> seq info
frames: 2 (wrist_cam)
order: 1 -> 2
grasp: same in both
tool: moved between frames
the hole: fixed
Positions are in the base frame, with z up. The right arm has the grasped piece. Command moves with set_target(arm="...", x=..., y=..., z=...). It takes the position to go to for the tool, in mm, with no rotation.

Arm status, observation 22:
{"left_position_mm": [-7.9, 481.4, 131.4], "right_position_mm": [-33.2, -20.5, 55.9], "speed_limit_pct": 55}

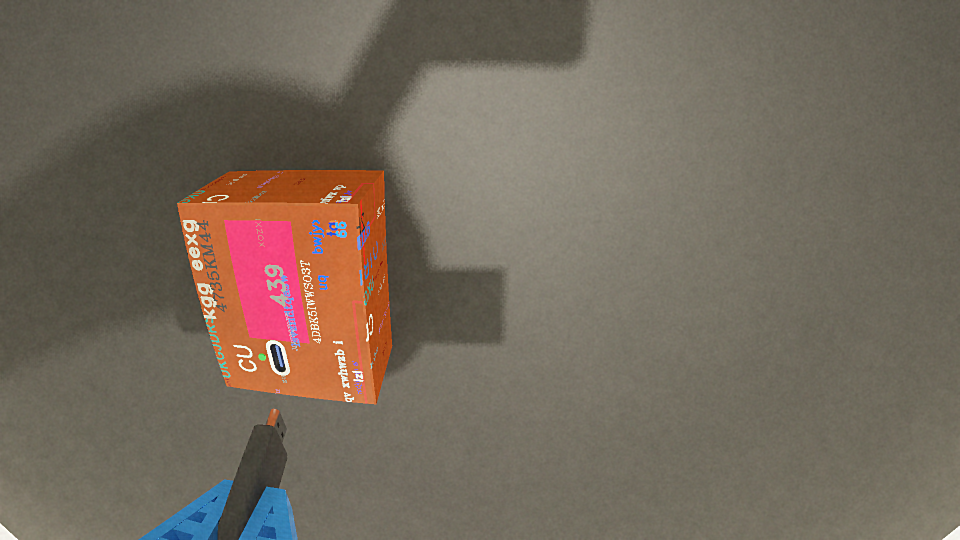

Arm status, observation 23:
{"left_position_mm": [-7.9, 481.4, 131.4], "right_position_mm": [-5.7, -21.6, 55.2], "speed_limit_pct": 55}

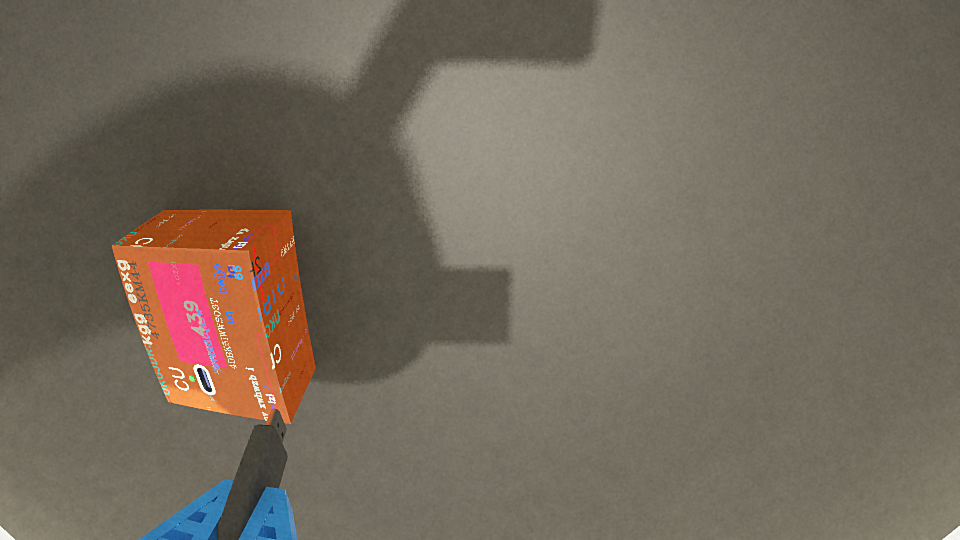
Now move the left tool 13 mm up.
set_target(arm="left", x=-7.9, y=481.4, z=144.4)
